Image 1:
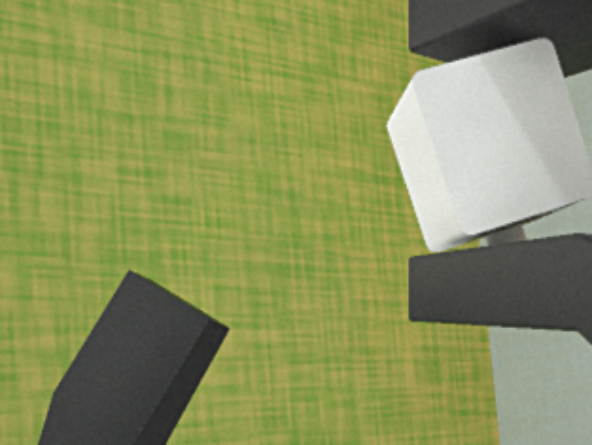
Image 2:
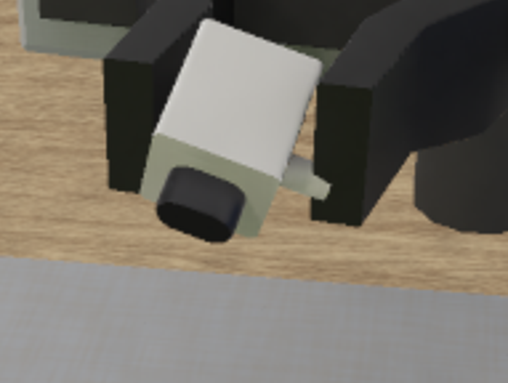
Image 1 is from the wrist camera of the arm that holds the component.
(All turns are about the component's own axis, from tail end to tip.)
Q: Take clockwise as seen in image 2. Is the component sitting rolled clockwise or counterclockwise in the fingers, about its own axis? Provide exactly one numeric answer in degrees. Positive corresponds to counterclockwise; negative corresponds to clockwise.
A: -19.4
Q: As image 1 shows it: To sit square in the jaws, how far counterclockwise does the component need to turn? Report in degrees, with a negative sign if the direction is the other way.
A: -19.4
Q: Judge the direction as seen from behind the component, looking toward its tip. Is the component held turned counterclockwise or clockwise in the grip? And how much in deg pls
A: 19.4° counterclockwise
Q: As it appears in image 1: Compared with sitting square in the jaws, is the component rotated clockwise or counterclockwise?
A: counterclockwise
